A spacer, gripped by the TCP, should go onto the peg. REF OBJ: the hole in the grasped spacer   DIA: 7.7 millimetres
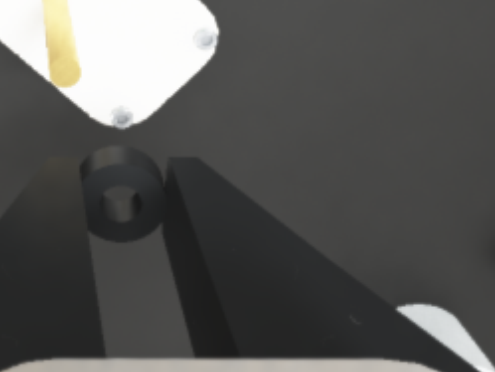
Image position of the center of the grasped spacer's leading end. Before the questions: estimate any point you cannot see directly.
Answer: (118, 183)
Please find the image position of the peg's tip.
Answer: (65, 73)
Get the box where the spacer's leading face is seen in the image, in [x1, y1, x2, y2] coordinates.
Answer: [75, 145, 162, 220]
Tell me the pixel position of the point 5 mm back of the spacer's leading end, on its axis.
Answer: (120, 199)
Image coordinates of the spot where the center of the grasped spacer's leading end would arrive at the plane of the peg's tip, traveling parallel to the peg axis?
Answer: (116, 175)
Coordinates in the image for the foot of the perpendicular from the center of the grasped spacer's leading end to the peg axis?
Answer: (66, 79)
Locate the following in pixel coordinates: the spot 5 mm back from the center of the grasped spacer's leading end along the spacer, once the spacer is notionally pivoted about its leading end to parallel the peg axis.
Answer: (122, 199)
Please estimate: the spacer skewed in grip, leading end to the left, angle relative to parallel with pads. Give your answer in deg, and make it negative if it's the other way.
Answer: -4
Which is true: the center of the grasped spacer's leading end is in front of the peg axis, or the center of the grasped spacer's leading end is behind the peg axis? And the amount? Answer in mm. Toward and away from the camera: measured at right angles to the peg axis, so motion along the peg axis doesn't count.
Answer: behind, 23.5 mm
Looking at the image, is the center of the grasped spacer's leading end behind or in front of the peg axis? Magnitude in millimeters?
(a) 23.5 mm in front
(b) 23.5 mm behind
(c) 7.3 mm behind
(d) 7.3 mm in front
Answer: b
